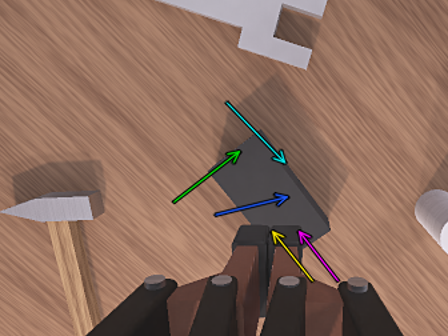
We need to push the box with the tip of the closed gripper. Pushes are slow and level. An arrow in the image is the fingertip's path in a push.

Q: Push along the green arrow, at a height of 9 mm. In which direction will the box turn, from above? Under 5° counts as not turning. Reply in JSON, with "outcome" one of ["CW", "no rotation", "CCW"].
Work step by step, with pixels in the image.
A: The push goes from [174, 202] to [239, 151].
In the image, it goes mostly right.
The center of mass is at [271, 196].
The push's line passes above the center of mass.
Pushing right, above the center of mass, turns it clockwise.
Answer: {"outcome": "CW"}
